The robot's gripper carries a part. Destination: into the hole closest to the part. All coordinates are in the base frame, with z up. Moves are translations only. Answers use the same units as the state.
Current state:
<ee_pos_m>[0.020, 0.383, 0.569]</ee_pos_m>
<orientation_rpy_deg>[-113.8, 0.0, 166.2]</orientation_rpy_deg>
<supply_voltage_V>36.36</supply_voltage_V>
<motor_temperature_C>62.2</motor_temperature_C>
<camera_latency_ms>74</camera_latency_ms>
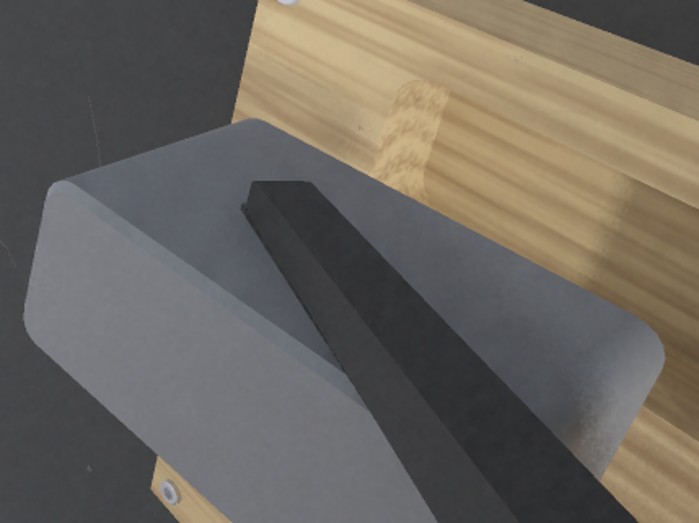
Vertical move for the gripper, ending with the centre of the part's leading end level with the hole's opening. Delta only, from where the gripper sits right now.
[0.000, 0.000, -0.026]

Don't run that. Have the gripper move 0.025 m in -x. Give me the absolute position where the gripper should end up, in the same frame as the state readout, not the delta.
[-0.005, 0.383, 0.569]
